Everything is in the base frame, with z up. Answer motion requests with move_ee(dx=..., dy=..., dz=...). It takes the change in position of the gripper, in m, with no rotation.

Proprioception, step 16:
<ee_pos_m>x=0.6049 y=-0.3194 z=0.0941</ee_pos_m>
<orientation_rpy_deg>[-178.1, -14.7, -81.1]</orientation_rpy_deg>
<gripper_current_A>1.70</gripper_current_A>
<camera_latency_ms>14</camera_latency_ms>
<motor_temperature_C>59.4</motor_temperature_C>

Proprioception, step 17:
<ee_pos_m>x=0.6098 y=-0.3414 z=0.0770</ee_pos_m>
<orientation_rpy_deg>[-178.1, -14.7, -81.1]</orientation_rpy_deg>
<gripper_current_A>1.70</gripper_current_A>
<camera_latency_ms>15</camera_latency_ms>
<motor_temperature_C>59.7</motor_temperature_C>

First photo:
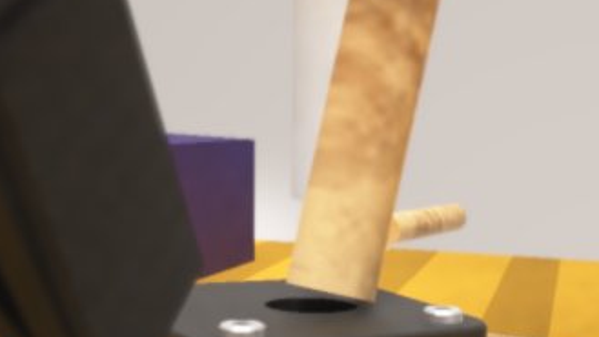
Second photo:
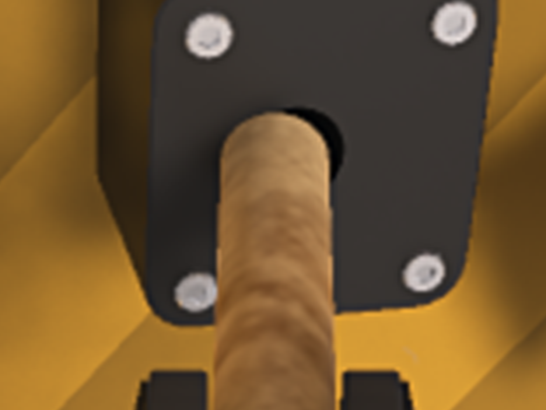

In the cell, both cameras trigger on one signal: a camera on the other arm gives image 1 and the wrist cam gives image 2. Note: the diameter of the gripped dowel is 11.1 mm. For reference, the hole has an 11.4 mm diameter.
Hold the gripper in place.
move_ee(dx=0.0000, dy=0.0000, dz=0.0000)
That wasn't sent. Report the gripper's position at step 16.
x=0.6049 y=-0.3194 z=0.0941
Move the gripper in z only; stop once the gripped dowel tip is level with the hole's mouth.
move_ee(dx=0.0000, dy=0.0000, dz=-0.0016)
